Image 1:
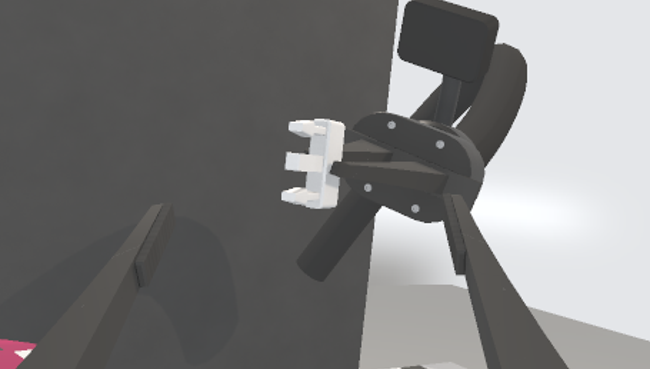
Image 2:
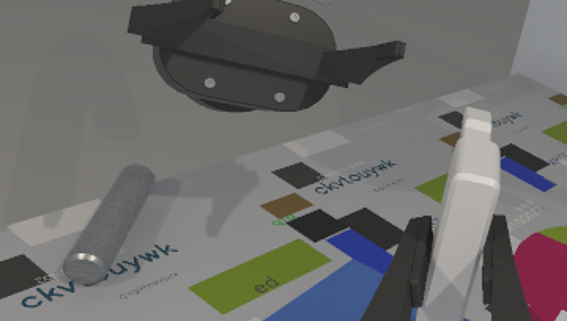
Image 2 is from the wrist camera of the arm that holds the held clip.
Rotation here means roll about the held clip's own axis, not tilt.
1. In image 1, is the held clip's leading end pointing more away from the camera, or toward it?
toward

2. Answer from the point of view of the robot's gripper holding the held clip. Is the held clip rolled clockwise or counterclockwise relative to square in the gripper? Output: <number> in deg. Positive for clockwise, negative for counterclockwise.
16.1
